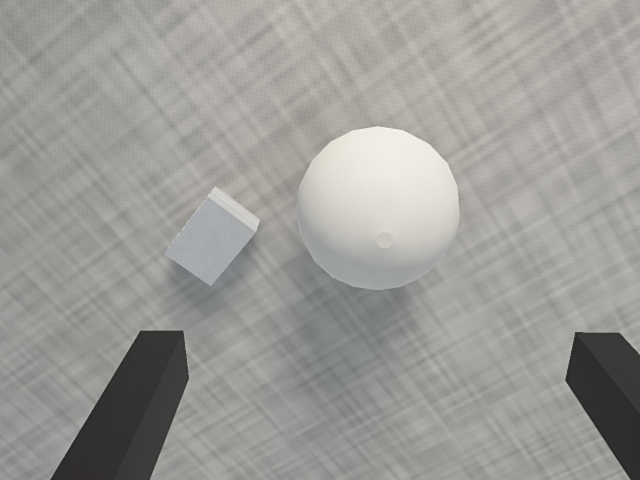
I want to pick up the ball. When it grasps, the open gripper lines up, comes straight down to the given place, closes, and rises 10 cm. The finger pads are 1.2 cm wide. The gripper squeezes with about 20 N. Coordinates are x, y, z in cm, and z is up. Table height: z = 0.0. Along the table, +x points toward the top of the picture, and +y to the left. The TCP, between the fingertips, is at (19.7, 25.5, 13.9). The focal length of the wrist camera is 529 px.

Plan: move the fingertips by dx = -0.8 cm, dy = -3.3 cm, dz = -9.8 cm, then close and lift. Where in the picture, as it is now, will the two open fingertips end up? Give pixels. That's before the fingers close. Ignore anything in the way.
(338, 220) and (541, 220)

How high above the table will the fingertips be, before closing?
4.0 cm

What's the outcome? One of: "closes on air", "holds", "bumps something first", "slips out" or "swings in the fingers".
bumps something first
